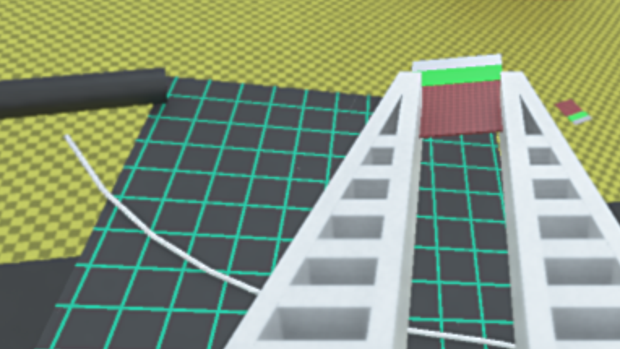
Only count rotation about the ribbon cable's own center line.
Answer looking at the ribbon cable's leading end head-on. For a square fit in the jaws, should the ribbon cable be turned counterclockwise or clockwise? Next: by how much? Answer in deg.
counterclockwise, 6 degrees
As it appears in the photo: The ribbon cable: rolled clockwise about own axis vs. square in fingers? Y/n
no
